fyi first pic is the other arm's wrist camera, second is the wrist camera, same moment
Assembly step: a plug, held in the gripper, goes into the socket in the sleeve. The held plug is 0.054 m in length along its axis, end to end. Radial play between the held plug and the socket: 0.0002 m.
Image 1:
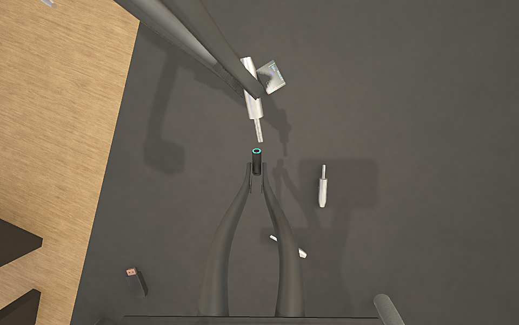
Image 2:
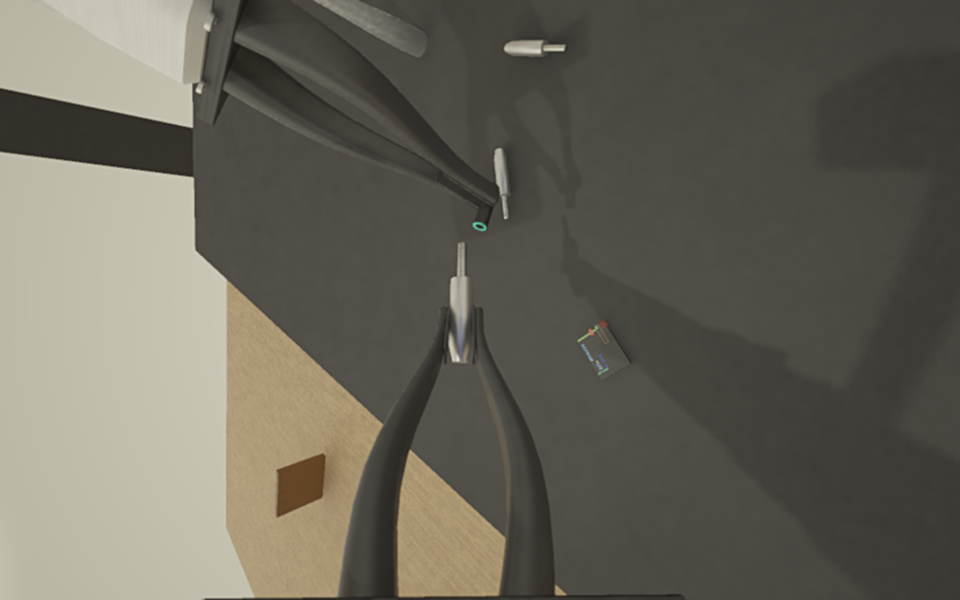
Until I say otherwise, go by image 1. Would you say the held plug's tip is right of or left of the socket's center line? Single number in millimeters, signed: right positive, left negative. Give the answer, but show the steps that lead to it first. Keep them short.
Tip at x=260, y=142, socket at x=256, y=150
Gap along the axis ≈ 10.5 mm
Pushed straight in, it lands at x=261, y=153
Its miss has a component of 4.4 px right
Scale that way ≈ 1.35 px/mm
Offset = 4.4 / 1.35 = 3.3 mm
=> 3.3

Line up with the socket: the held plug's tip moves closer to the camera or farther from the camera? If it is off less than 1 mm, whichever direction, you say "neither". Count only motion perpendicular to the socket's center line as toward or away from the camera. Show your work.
Image 1: tip at x=260, y=142, socket at x=256, y=150
Image 2: tip at x=462, y=243, socket at x=479, y=226
Let g be the gap along the axis, d the offset away from image 1's camera, and s the offset to the right in image 1
s ≈ 3.3 mm
In image 1 it looks 6.2 mm out along the axis: 0.81 g + 0.59 d - 0.01 s = 6.2
In image 2 it looks -5.0 mm across the axis (right is positive): 0.86 d - 0.51 s = -5.0
Solving: g = 10.5 mm, d = -3.9 mm
=> farther

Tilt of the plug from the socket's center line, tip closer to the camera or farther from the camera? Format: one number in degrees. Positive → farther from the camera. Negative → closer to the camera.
-13

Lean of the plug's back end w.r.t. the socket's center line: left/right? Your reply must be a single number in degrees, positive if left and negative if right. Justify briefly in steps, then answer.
Tip at x=260, y=142
50 mm back along its center line: x=246, y=64
If it were straight, that would be at x=260, y=66
The difference has a component of 14.1 px left
At about 1.73 px/mm, that's 14.1 / 1.73 = 8.2 mm
Its back end leans asin(8.2 / 50) = 9° that way, so its tip points right
=> 9
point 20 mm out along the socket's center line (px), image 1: x=256, y=127
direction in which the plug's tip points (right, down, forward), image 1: [0.17, 0.89, 0.43]
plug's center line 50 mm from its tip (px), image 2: x=460, y=352
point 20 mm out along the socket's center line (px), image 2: x=467, y=264
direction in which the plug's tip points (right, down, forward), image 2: [0.00, -0.95, 0.31]
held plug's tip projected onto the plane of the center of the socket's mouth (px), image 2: x=469, y=223
